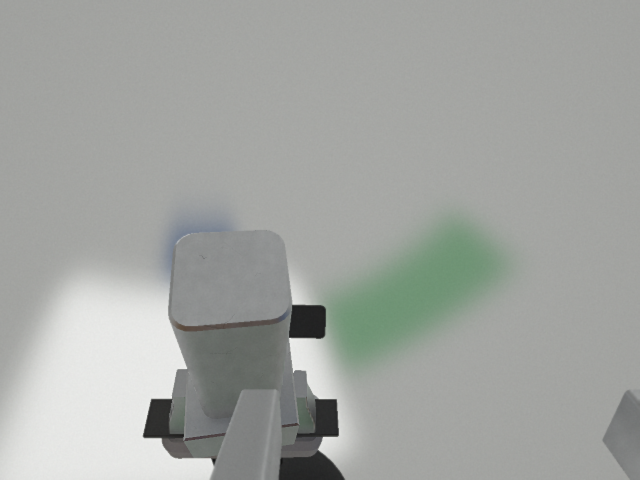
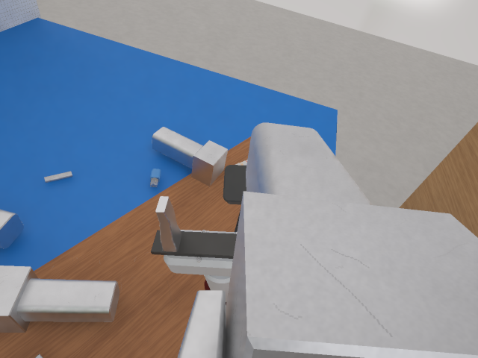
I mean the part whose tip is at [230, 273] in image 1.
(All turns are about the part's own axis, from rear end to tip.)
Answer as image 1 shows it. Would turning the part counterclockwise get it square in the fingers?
no
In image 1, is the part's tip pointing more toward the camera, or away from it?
toward
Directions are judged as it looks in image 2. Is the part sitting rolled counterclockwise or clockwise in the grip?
clockwise
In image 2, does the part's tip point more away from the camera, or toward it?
away
